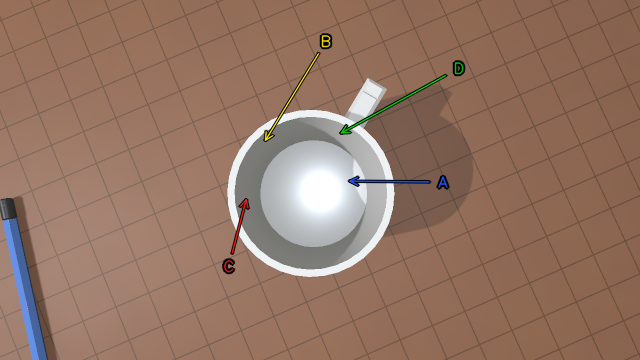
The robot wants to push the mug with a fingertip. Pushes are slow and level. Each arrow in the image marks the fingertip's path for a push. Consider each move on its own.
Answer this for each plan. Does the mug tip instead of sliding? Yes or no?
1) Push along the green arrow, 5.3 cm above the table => No
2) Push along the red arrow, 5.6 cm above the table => No
